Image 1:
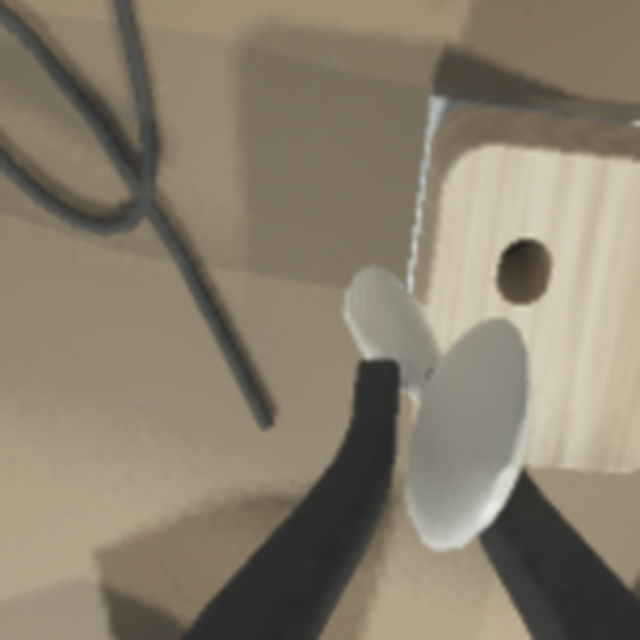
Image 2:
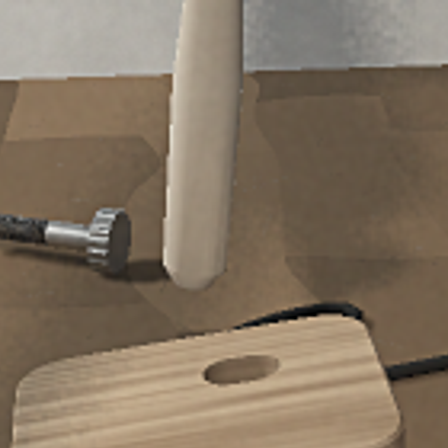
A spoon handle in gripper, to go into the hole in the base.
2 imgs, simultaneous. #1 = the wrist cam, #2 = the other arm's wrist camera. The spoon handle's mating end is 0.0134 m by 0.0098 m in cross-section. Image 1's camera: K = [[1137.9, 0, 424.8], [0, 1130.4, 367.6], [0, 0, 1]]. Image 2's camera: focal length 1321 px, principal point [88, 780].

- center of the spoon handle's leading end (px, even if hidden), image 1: [368, 295]
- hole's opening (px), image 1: [524, 272]
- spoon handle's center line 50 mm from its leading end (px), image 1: [403, 345]
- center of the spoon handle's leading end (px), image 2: [193, 283]
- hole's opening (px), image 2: [241, 369]
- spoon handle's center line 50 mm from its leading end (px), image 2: [212, 19]
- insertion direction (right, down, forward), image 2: [0.18, 0.73, 0.66]
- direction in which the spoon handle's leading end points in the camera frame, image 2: [-0.01, 0.69, 0.73]
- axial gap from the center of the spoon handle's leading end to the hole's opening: 5.7 mm
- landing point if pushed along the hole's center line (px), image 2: [197, 309]
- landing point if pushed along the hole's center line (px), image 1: [367, 286]

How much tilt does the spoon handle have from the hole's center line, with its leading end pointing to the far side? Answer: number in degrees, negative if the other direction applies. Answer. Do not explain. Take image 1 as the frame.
8

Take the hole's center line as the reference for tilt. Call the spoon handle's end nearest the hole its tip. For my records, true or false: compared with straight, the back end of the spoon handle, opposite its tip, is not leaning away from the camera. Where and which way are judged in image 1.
True

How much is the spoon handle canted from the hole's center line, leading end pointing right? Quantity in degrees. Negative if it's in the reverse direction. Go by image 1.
-8

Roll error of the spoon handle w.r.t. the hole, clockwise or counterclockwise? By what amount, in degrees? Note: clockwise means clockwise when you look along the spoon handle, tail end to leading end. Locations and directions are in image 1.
clockwise, 18°

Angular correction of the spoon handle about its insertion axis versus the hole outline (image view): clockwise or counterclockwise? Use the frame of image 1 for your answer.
counterclockwise

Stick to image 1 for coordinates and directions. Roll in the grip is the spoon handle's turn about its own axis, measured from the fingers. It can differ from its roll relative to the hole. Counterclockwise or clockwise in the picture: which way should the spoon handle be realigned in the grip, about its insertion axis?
counterclockwise

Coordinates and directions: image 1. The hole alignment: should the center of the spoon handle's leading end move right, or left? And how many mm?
right, 32.2 mm

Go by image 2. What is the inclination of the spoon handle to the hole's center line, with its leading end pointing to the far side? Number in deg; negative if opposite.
4

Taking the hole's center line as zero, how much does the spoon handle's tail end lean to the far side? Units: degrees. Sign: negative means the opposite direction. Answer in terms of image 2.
-4

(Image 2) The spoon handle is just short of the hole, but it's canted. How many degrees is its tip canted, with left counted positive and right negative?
+11°
